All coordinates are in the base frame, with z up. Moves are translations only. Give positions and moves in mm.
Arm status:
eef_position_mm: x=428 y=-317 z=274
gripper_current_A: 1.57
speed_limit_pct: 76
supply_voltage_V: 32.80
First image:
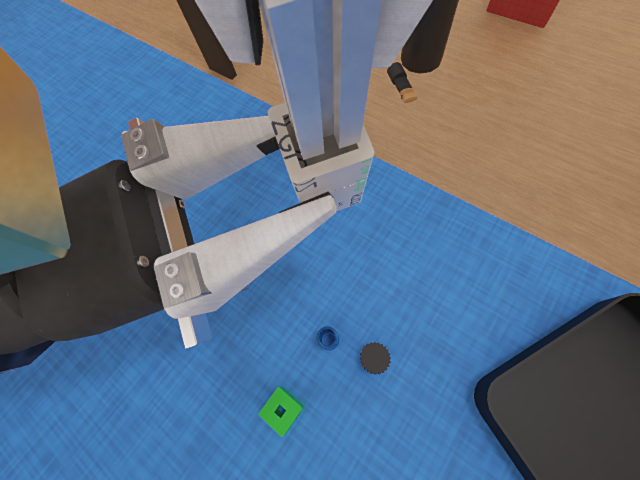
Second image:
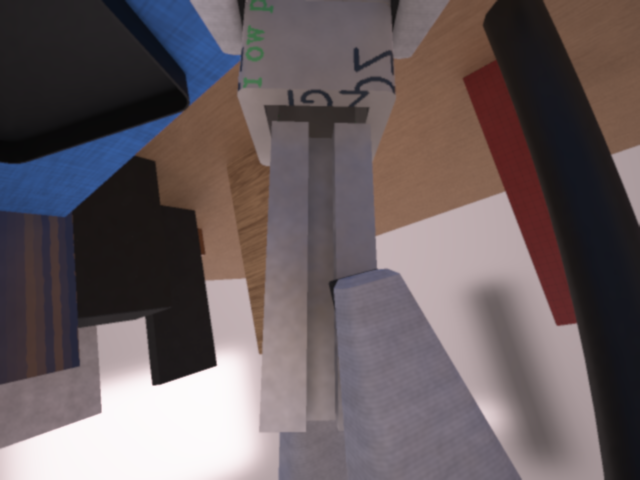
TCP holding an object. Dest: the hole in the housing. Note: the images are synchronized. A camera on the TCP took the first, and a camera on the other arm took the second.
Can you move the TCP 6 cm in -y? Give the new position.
x=428 y=-377 z=274
